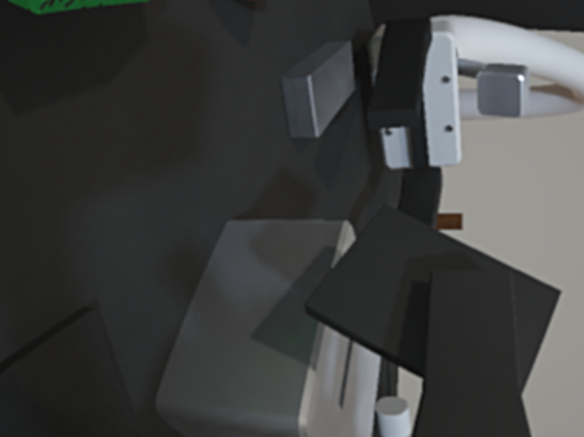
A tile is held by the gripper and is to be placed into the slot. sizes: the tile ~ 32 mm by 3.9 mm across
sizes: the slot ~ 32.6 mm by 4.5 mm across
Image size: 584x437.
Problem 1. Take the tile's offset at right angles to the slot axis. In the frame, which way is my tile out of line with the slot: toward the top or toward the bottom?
top

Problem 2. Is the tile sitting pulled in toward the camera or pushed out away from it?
Pulled in toward the camera, 34.8 mm.

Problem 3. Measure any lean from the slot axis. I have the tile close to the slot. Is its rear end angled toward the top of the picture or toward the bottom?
Bottom

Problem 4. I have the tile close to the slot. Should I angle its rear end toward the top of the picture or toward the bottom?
Top

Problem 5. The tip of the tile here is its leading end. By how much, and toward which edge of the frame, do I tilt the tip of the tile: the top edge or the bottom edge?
27° toward the bottom edge
